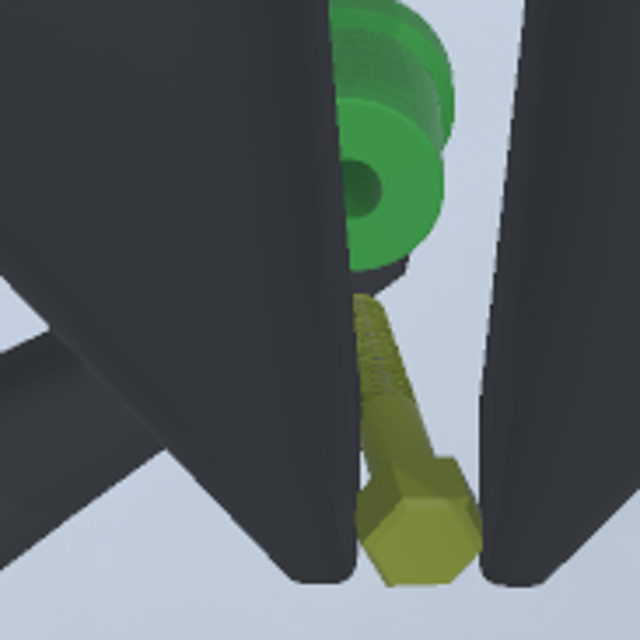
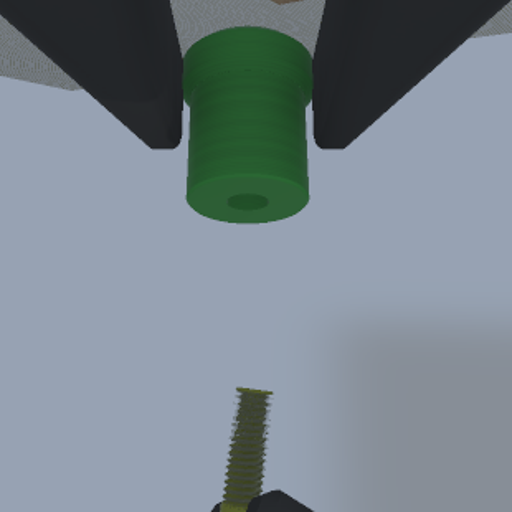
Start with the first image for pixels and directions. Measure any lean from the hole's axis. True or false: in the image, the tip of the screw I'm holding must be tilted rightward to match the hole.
True
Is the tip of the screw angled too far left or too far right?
Too far left
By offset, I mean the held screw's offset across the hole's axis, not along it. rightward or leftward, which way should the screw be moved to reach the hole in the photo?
leftward
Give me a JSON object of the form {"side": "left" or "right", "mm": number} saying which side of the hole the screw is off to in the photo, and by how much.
{"side": "right", "mm": 0.9}
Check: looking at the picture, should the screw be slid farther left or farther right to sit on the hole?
Farther left
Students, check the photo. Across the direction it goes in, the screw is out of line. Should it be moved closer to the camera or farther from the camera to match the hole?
Farther
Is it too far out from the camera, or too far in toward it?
Too far in toward the camera, 1.4 mm.
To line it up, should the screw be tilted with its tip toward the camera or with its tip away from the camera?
Tilt it 3° with its tip away from the camera.
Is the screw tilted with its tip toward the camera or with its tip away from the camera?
It's tilted 3° with its tip toward the camera.
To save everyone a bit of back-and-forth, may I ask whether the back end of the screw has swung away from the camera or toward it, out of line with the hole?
Away
